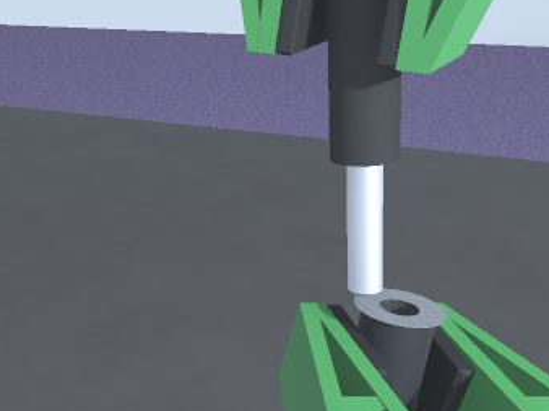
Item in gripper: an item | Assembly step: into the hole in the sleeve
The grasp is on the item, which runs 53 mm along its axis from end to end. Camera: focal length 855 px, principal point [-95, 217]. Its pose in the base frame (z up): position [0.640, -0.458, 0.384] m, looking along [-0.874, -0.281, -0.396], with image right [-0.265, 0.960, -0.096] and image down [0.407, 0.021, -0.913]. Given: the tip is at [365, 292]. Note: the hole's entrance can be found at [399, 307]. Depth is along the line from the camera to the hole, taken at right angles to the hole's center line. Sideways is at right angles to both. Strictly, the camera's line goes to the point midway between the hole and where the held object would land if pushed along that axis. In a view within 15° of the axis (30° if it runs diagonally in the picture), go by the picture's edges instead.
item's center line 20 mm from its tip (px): [364, 142]
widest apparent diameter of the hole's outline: 41 px
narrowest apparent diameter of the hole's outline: 15 px
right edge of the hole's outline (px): [419, 311]
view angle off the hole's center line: 65 degrees
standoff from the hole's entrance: 0.6 mm
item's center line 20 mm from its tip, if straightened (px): [395, 144]

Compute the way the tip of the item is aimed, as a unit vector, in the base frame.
[0.10, 0.09, -0.99]

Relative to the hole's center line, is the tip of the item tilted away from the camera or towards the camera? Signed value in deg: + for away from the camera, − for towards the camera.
-1

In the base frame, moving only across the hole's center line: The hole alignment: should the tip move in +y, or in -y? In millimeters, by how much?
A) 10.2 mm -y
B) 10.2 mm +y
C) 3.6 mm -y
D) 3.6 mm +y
D

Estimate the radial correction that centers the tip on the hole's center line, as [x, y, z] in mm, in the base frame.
[2.3, 3.6, -0.2]

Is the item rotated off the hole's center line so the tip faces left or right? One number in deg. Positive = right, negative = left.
9

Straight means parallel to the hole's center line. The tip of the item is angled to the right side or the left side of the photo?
It is angled to the right side.

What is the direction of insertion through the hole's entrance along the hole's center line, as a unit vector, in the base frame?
[0.03, -0.06, -1.00]
